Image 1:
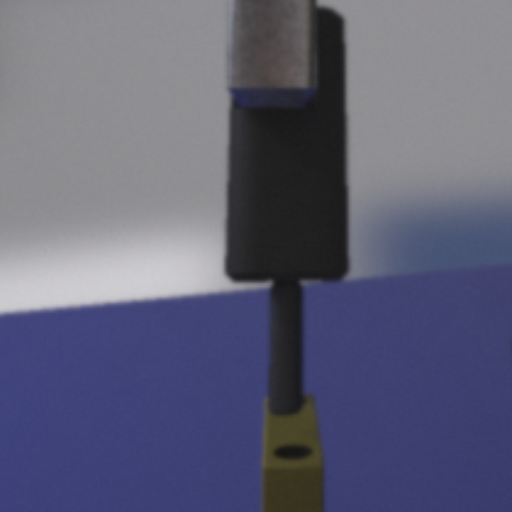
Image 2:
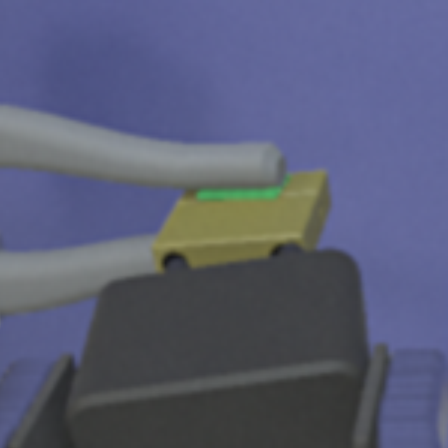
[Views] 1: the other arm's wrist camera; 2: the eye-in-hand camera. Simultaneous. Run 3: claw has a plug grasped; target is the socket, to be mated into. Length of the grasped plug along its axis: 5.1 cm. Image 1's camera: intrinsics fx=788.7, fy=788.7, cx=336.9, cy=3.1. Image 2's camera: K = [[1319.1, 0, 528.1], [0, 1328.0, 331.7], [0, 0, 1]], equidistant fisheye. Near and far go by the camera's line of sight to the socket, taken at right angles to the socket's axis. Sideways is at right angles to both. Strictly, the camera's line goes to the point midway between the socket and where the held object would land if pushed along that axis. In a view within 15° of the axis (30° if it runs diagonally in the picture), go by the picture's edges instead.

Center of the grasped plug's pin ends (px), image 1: [284, 402]
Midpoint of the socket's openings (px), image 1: [291, 424]
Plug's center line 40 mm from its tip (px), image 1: [287, 115]
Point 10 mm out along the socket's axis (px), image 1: [292, 346]
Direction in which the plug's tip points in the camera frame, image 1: [0.01, 0.94, -0.33]
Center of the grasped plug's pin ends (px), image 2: [235, 261]
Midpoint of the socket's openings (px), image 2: [228, 260]
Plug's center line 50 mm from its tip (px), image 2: [220, 428]
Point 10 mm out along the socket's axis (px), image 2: [215, 289]
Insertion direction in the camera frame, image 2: [0.01, -0.50, 0.87]
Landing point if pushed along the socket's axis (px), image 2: [238, 255]
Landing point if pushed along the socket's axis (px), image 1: [284, 420]
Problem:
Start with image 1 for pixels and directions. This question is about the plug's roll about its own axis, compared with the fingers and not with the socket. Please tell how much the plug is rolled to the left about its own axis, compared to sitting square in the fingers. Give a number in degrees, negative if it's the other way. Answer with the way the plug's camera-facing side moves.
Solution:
-2
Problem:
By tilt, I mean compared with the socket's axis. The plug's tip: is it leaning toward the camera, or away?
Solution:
toward
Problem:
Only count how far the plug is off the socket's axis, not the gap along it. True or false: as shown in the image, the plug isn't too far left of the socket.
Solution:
False
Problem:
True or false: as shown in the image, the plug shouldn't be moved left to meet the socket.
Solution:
True
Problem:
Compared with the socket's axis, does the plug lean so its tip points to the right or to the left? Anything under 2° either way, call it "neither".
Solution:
neither
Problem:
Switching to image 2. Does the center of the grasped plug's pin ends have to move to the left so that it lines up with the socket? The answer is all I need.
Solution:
Yes
